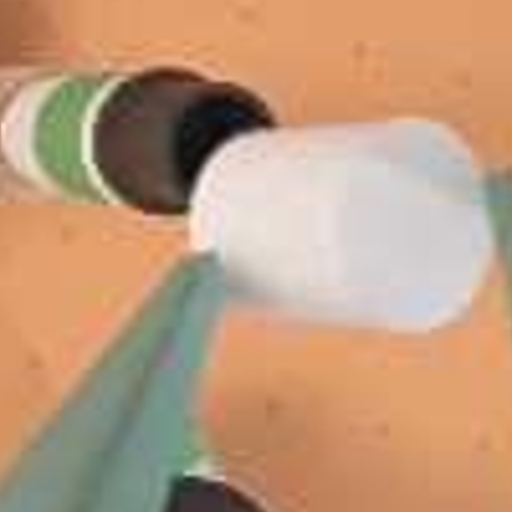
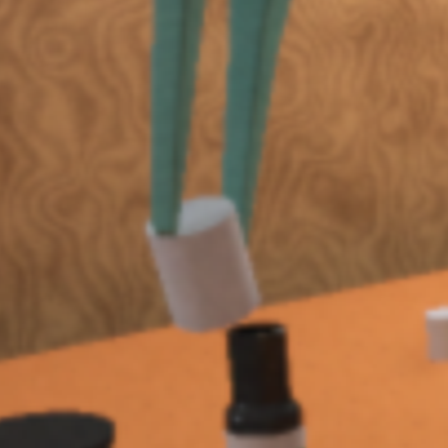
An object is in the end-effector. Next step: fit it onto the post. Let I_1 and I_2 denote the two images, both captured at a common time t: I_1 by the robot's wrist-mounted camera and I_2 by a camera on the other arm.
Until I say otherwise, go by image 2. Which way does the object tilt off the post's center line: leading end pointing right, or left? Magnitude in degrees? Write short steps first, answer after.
Leading end at [216, 310]
20 mm back along its center line: [192, 225]
If it were straight, that would be at [208, 216]
The difference has a component of 16.0 px left
At about 4.85 px/mm, that's 16.0 / 4.85 = 3.3 mm
Its tail end leans asin(3.3 / 20) = 9° that way, so its leading end points right
Final answer: right, 9°
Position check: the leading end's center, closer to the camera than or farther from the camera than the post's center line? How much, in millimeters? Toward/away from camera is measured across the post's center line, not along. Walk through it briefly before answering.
Image 2: leading end at [216, 310], post at [255, 328]
Image 1: leading end at [266, 224], post at [221, 146]
Let g be the gap along the axis, d the offset away from image 2's camera, and s the offset to the right in image 2
s ≈ -7.8 mm
In image 2 it looks 4.4 mm out along the axis: 0.98 g + 0.22 d = 4.4
In image 1 it looks 7.4 mm across the axis (down is positive): 0.78 d - 0.63 s = 7.4
Solving: g = 3.8 mm, d = 3.2 mm
Final answer: farther, 3.2 mm
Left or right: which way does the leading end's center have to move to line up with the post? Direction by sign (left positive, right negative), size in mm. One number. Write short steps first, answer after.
Leading end at [216, 310], post at [255, 328]
Gap along the axis ≈ 3.8 mm
Pushed straight on, it lands at [218, 328]
Its miss has a component of 37.1 px left
Scale that way ≈ 4.76 px/mm
Offset = 37.1 / 4.76 = 7.8 mm
Final answer: -7.8
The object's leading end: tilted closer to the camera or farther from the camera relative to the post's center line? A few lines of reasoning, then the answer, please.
If it were straight, the object would be seen about 79° from end-on
It's seen about 65° from end-on
Its tail end leans 79 - 65 = 14° closer to the camera, so its leading end points farther from the camera
Final answer: farther
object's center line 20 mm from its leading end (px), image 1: [402, 224]
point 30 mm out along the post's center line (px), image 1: [338, 155]
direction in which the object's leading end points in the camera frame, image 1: [-0.62, 0.01, 0.78]
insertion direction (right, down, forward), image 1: [-0.37, -0.06, 0.93]
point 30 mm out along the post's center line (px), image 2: [243, 185]
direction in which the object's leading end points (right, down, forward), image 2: [0.22, 0.87, 0.44]
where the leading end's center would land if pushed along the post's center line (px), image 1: [253, 221]
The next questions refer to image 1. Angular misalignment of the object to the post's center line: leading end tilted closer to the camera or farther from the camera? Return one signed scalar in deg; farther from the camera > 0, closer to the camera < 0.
-16
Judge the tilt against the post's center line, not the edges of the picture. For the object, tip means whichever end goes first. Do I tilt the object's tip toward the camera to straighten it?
No.
